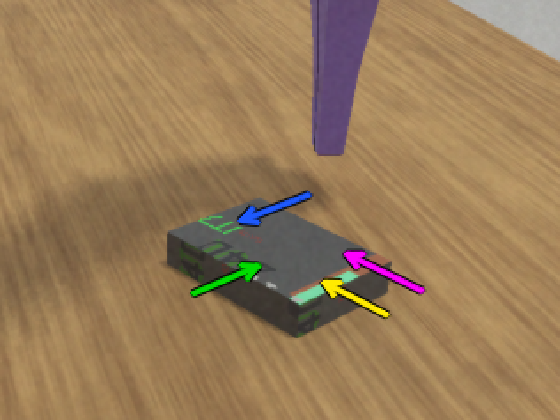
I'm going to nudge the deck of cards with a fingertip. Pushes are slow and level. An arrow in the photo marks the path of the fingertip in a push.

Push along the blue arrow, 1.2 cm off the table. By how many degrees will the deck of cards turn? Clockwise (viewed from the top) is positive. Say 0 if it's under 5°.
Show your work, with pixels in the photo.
The push goes from (308, 195) to (241, 220).
In the photo, it goes mostly left.
The center of mass is at (276, 262). Projected to the push's height, it's at (277, 255).
The push's line passes above the center of mass.
Pushing left, above the center of mass, turns it counterclockwise.
Answer: -24
